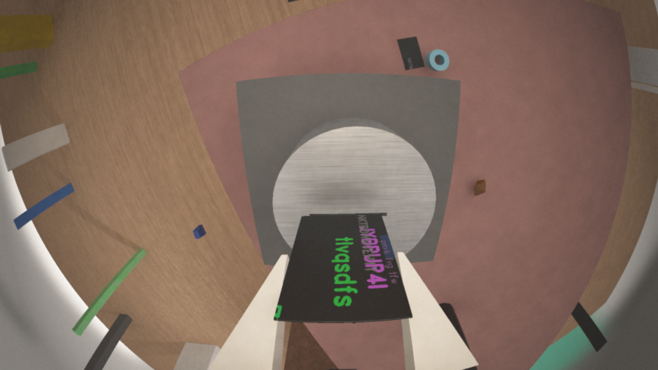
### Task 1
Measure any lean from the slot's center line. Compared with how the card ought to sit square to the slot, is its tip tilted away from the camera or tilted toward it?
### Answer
Away from the camera
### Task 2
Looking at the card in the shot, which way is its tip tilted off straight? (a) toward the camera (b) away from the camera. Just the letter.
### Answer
b
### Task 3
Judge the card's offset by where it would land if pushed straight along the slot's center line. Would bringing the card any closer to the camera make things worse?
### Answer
Yes
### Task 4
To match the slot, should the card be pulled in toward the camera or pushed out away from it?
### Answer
Pushed out
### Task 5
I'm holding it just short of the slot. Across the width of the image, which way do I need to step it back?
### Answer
To the right.
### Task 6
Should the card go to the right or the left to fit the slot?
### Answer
It should go to the right.
